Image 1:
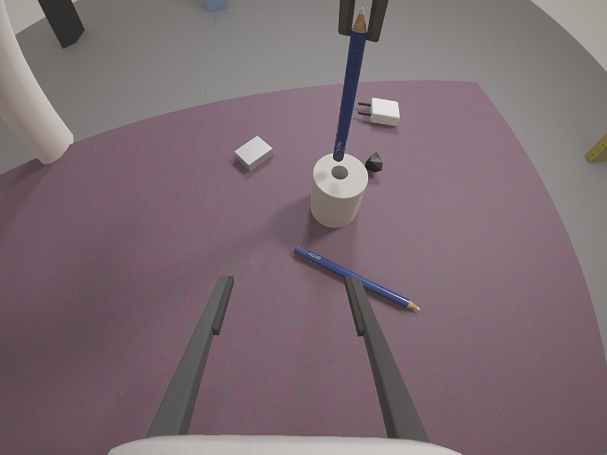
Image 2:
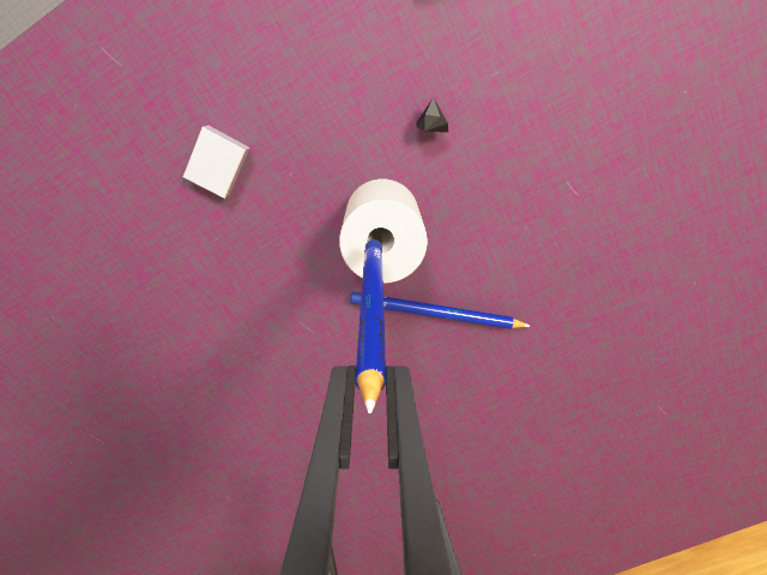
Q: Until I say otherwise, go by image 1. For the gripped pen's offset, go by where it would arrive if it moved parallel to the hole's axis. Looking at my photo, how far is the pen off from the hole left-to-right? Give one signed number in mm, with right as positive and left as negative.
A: -4 mm

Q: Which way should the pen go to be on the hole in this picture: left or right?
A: right

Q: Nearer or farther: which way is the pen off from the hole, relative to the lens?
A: Farther

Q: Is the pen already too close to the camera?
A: No

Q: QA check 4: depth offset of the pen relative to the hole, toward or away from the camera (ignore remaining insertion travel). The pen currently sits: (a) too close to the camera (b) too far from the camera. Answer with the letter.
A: b
